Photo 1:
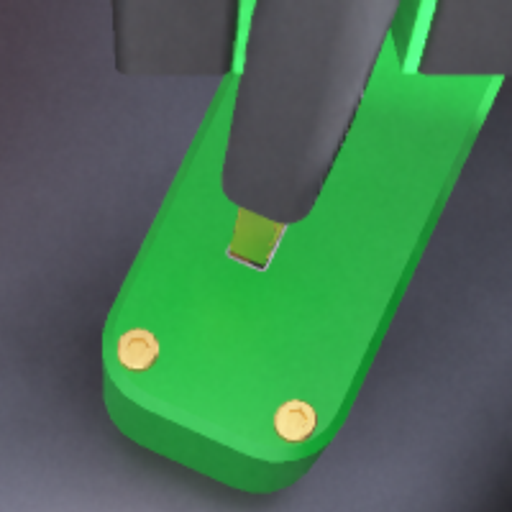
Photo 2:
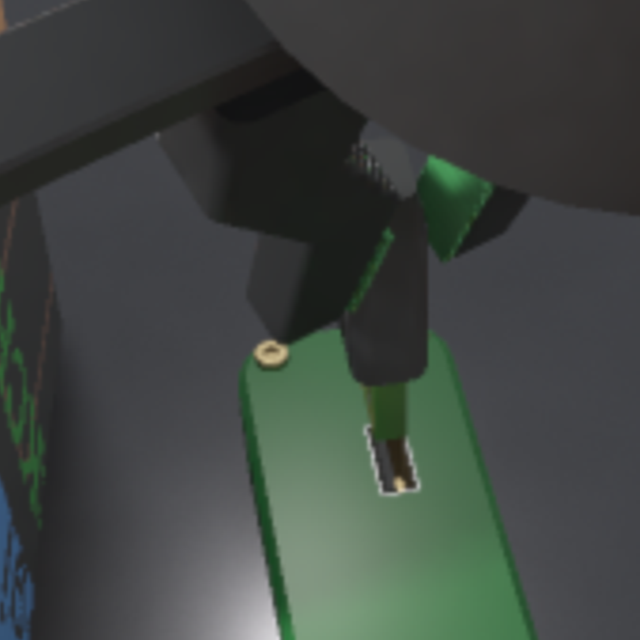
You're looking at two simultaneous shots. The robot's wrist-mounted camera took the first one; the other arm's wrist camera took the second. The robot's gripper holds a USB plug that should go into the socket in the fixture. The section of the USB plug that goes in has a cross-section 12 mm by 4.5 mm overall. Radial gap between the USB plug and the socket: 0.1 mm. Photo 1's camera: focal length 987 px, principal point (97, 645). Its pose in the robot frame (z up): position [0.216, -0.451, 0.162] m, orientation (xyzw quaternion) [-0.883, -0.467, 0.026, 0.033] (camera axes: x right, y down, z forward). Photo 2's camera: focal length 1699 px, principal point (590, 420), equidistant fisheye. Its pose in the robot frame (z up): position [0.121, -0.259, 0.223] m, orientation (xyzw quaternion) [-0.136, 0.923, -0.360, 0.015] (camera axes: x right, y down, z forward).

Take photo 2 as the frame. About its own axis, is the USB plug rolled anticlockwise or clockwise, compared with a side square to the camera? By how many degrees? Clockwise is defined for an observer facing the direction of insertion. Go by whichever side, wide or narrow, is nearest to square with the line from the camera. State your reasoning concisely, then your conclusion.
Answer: Across its lower end, its midline runs from (367, 410) to (399, 405)
Square to the camera, that would run from (366, 408) to (400, 407)
So it's rolled about 10° anticlockwise
Answer: anticlockwise, 10°
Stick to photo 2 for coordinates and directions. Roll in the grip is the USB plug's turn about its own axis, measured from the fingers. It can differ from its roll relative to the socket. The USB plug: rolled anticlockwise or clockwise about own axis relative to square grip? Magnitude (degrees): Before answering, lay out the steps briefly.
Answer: Across its lower end, its midline runs from (367, 410) to (399, 405)
Square in the fingers, that would run from (369, 415) to (396, 400)
So it's rolled about 25° clockwise
Answer: clockwise, 25°
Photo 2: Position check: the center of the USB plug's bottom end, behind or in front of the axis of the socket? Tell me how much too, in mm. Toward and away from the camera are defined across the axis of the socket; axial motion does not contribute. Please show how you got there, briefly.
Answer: Photo 2: lower end at (383, 407), socket at (391, 457)
Photo 1: lower end at (268, 213), socket at (266, 218)
Let g be the gap along the axis, d the offset away from photo 2's camera, and s the offset to the right in photo 2
s ≈ -1.0 mm
In photo 2 it looks 6.7 mm out along the axis: 0.65 g + 0.76 d = 6.7
In photo 1 it looks 0.5 mm out along the axis: 0.49 g - 0.83 d + 0.27 s = 0.5
Solving: g = 6.7 mm, d = 3.1 mm
Answer: behind, 3.1 mm
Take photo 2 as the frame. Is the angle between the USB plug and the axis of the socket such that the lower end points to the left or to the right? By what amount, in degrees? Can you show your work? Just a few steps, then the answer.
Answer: Lower end at (383, 407)
20 mm back along its center line: (381, 301)
If it were straight, that would be at (380, 301)
The difference has a component of 0.7 px to the right
At about 7.89 px/mm, that's 0.7 / 7.89 = 0.1 mm
Its tail end leans asin(0.1 / 20) = 0° that way
Answer: 0°
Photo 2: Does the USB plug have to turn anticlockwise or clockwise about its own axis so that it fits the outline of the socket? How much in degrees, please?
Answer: 0°
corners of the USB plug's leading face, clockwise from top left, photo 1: (271, 159), (307, 175), (264, 266), (228, 251)
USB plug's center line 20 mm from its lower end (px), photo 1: (300, 102)
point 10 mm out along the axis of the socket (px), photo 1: (280, 172)
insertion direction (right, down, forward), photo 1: [0.02, 0.08, 1.00]
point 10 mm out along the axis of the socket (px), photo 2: (390, 408)
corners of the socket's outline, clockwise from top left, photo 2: (366, 427), (400, 422), (417, 488), (383, 494)
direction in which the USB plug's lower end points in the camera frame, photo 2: [-0.08, 0.67, 0.74]
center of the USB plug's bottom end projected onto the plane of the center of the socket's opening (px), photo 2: (384, 441)
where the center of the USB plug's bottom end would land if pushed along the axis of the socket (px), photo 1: (259, 242)
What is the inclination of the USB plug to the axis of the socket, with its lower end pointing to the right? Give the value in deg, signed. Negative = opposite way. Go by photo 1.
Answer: 0
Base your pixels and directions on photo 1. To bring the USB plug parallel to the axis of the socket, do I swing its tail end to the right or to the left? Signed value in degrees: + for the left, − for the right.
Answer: 0
